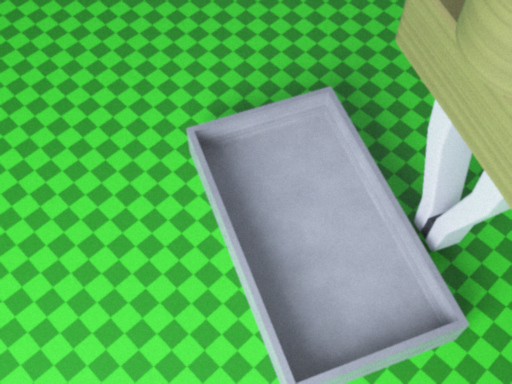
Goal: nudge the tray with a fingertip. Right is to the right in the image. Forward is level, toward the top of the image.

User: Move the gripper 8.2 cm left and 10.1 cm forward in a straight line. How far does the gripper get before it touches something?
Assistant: About 3.0 cm
